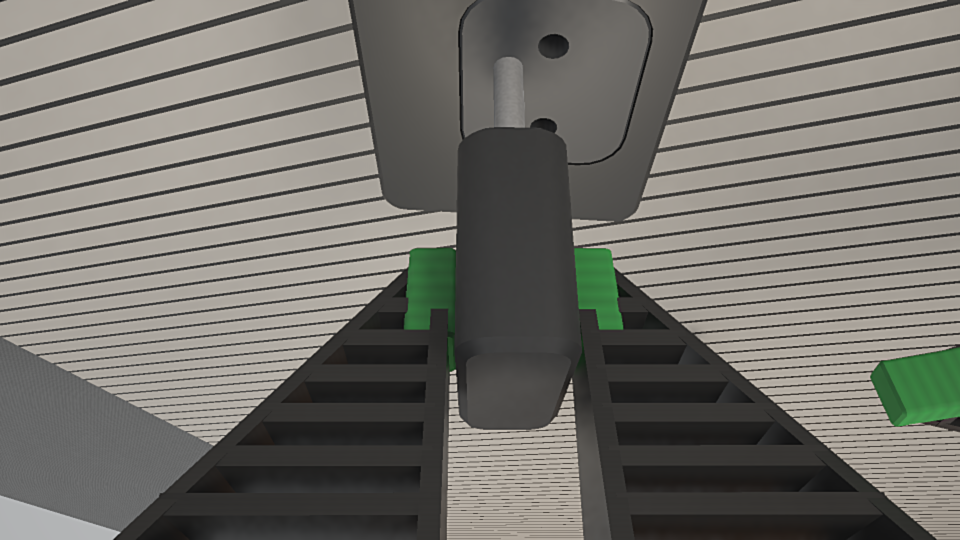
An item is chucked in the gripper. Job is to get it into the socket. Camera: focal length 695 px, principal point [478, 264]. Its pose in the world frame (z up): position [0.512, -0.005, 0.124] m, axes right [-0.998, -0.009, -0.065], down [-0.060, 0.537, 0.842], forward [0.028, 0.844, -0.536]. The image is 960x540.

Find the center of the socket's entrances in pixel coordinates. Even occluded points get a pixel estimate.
[548, 89]

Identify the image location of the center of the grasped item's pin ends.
[505, 107]

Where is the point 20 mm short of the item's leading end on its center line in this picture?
[508, 212]

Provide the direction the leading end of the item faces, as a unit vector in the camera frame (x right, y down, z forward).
[0.00, -0.88, 0.47]

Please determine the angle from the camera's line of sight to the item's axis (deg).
49

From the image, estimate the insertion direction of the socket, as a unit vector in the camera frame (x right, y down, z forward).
[0.07, -0.84, 0.54]

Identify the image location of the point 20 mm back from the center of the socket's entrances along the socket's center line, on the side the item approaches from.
[546, 177]

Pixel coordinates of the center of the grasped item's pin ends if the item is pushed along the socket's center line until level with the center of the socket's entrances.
[508, 62]

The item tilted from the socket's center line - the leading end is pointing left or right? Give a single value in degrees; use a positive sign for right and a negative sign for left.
-4

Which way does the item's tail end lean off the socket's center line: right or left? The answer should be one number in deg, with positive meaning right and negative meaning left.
4

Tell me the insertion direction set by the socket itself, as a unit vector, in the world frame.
[0.00, 0.00, -1.00]

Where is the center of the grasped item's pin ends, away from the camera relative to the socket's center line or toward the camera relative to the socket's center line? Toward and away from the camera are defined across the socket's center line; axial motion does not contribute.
Toward

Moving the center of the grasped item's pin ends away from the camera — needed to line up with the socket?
Yes

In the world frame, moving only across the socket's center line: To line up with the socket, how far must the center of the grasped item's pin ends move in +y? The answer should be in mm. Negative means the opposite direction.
5.7

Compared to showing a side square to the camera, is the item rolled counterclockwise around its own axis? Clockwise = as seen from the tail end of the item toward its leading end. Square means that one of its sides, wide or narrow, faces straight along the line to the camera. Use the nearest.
No

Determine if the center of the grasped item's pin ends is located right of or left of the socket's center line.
Left

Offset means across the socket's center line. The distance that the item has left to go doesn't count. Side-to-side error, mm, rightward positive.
-7.1 mm

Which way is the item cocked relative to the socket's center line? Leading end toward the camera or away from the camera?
Toward

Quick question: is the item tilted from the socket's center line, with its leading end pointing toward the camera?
Yes
